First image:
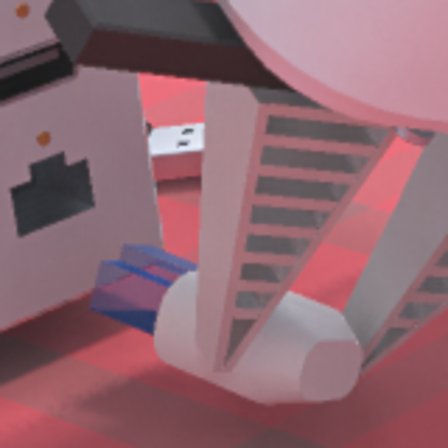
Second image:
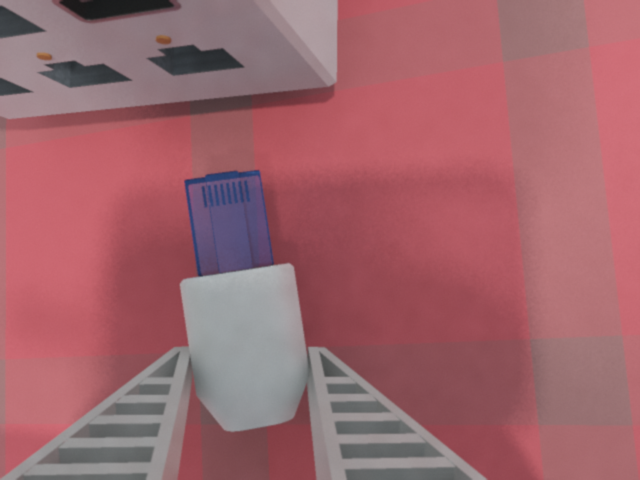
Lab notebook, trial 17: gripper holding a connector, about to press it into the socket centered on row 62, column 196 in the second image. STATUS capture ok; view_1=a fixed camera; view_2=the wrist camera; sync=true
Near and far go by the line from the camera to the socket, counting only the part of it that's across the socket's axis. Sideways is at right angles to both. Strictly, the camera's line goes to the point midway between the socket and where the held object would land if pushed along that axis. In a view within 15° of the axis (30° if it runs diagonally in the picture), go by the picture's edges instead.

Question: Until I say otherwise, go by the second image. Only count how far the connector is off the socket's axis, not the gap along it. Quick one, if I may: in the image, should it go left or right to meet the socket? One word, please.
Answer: left
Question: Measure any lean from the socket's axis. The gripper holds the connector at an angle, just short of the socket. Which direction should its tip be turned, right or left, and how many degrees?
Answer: Right, 10 degrees
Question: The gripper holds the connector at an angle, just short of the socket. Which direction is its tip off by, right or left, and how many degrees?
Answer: Left, 10 degrees
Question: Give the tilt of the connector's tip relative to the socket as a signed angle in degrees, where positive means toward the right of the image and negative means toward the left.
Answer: -10°
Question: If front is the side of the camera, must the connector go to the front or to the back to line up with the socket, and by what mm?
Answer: To the front, 7.9 mm.
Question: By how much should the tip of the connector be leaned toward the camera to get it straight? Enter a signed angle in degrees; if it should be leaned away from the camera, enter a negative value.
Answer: -2°
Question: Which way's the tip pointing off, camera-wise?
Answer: Toward the camera.
